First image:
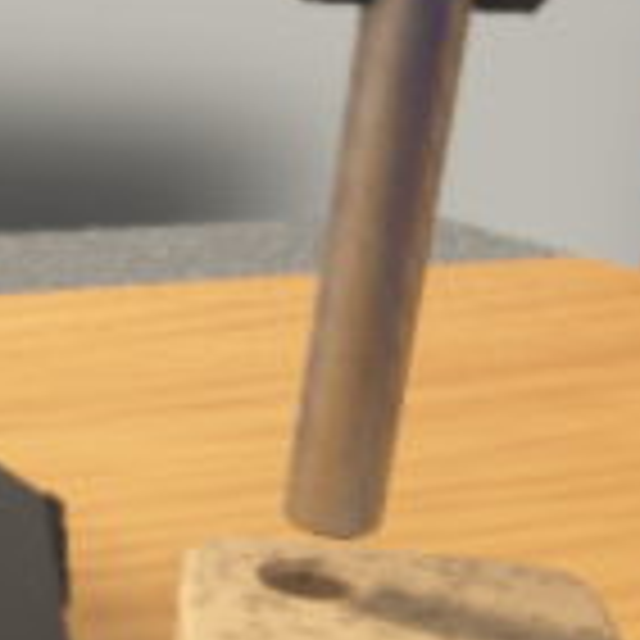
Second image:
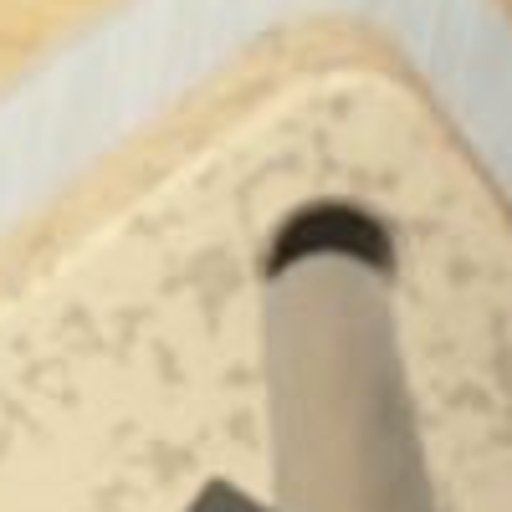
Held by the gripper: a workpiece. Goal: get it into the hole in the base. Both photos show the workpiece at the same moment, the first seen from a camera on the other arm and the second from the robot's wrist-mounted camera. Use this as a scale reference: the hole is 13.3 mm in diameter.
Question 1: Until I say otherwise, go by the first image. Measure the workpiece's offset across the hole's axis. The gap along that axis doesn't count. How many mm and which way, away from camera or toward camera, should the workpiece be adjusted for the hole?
1.9 mm away from the camera.

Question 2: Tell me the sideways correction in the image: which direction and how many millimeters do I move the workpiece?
Left, 0.9 mm

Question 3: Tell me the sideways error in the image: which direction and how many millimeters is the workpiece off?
Right, 0.9 mm

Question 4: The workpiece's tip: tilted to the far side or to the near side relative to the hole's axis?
far side
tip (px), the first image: (331, 523)
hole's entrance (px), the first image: (316, 579)
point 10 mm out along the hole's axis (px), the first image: (326, 508)
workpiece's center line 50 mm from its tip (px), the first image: (394, 135)
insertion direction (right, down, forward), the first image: [-0.07, 0.93, 0.36]
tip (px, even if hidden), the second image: (327, 315)
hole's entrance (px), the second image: (333, 273)
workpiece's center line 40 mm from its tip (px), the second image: (348, 470)
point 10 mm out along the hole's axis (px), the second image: (340, 301)
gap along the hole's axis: 8.7 mm
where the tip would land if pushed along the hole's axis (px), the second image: (321, 290)
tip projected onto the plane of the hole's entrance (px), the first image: (322, 585)
